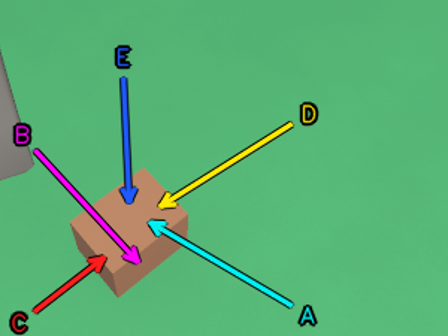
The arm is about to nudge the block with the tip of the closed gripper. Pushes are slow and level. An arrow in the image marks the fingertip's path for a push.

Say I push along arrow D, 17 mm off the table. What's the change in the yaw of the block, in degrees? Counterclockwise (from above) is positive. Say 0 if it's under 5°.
0
